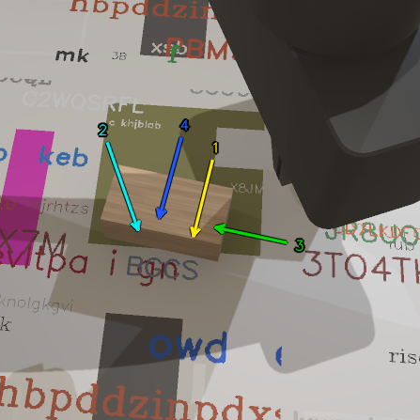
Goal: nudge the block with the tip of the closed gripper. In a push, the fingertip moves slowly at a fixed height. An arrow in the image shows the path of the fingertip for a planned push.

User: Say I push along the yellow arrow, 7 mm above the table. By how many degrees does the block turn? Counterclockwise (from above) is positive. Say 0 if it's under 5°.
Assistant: -47
